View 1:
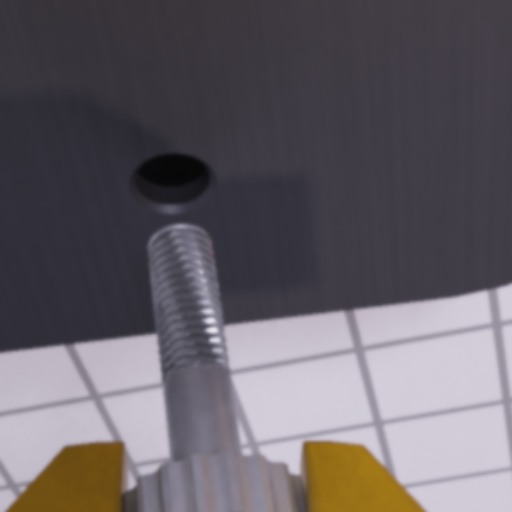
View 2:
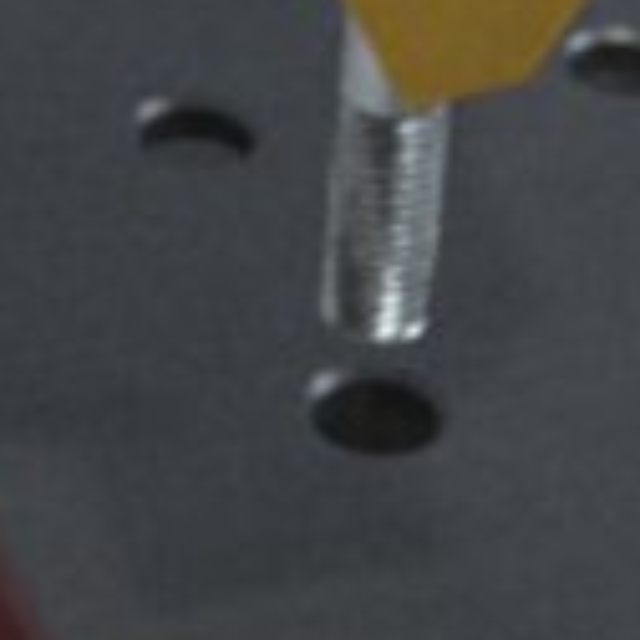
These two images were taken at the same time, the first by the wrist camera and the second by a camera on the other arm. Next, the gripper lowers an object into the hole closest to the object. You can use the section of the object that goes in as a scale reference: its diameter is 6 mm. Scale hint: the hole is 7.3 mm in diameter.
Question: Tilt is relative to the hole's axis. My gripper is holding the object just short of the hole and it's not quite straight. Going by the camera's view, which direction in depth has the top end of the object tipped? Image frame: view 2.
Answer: Toward the camera

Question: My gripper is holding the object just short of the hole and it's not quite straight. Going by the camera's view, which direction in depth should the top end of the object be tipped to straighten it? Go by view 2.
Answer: Away from the camera
